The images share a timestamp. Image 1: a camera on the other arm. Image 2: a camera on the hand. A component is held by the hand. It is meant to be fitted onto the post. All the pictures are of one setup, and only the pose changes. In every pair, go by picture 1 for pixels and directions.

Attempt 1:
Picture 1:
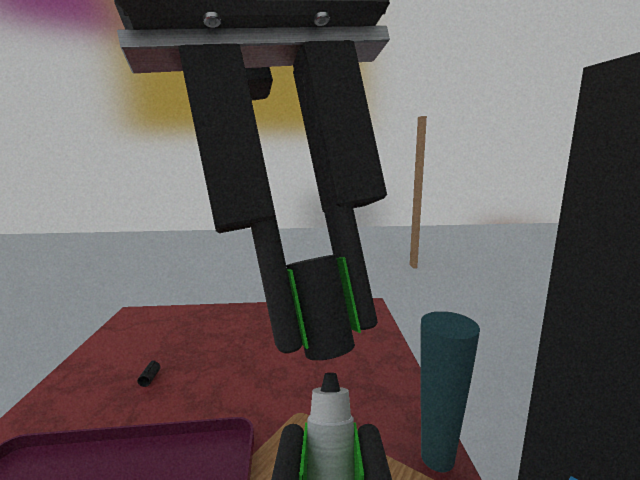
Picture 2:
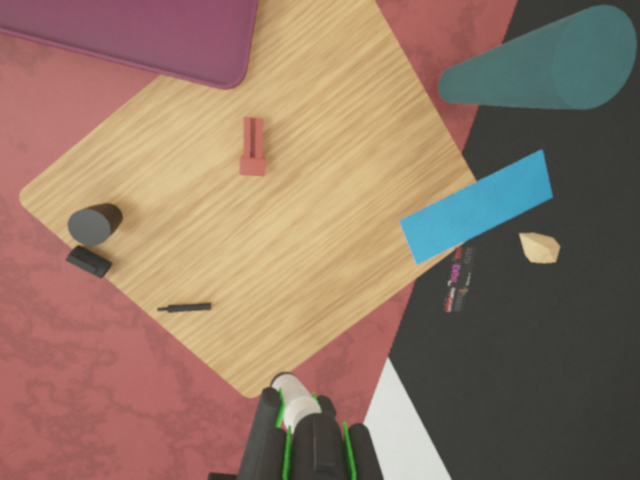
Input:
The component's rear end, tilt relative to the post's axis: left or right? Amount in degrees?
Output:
12 degrees left

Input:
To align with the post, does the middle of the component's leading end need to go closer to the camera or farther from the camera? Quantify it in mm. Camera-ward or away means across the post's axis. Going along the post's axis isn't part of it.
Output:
0.3 mm closer
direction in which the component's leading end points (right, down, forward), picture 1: [0.21, 0.98, -0.02]

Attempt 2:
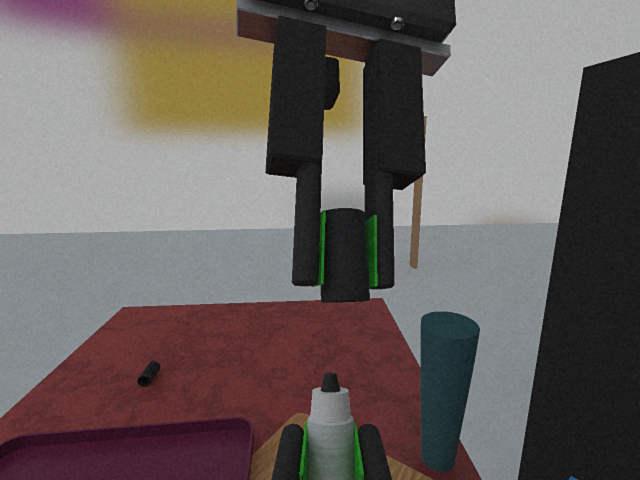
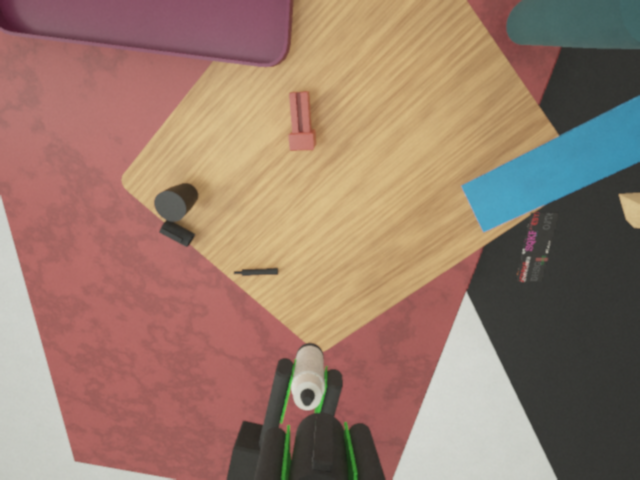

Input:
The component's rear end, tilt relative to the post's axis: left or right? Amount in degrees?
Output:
2 degrees left

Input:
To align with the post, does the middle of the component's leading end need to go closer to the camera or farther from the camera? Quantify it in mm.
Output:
0.5 mm closer
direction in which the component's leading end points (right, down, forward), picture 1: [0.04, 0.98, -0.21]

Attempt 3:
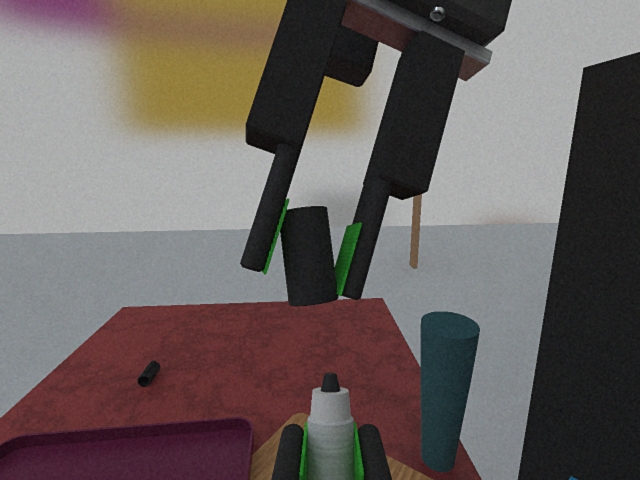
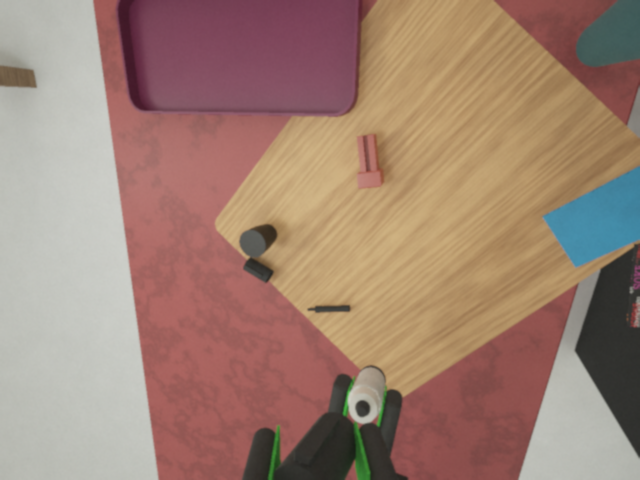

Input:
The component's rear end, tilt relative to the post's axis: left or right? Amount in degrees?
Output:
7 degrees left

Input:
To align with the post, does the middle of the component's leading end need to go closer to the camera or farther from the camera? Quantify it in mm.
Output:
2.3 mm farther
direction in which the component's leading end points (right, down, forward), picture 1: [0.13, 0.99, -0.06]

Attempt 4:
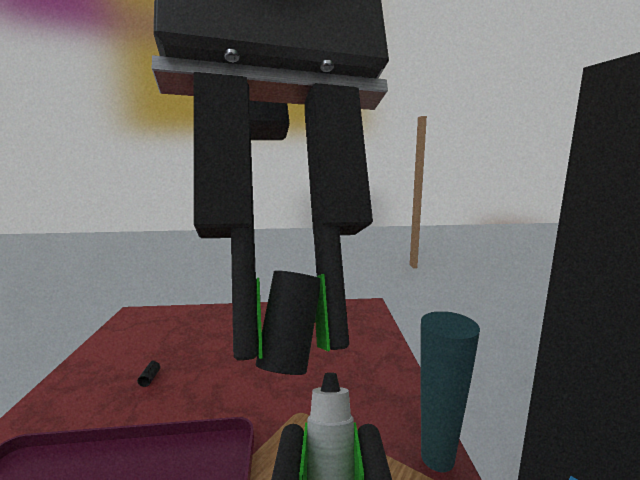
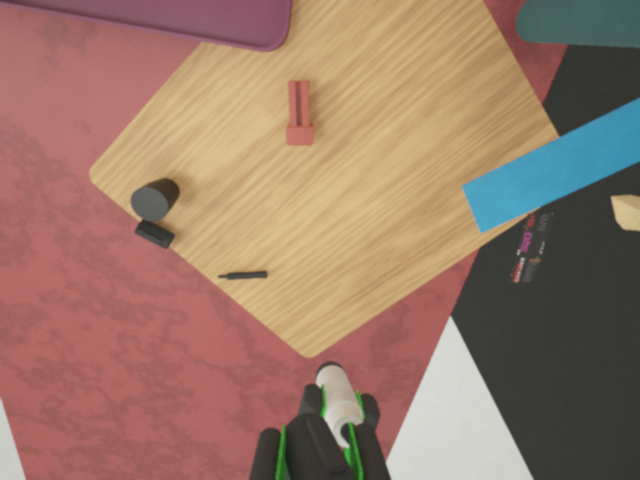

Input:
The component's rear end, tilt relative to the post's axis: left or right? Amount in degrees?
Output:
9 degrees right
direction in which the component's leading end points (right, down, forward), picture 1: [-0.16, 0.96, -0.23]

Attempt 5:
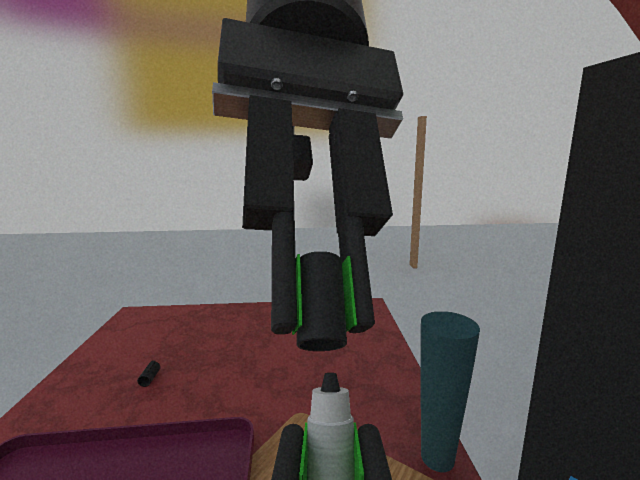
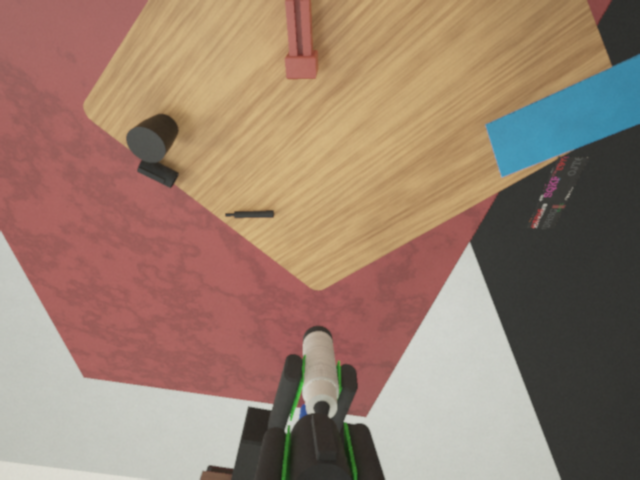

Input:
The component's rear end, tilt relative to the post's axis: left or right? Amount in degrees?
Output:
2 degrees left

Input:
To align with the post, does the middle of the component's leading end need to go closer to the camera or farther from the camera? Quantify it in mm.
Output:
0.7 mm farther
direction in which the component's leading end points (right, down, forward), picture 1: [0.03, 0.85, -0.53]

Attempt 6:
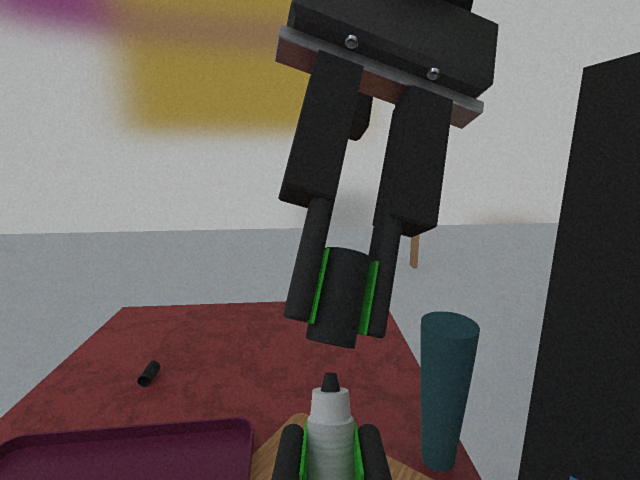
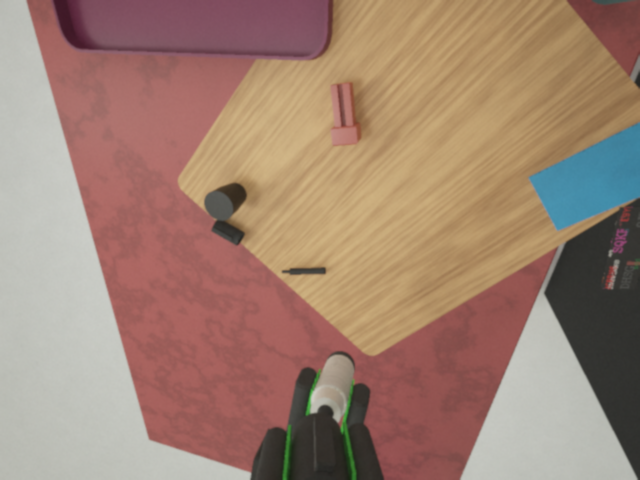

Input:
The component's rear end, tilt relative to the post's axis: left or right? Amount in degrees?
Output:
12 degrees right

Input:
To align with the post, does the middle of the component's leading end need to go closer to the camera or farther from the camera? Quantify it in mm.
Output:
0.7 mm farther
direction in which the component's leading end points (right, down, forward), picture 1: [-0.20, 0.94, -0.26]
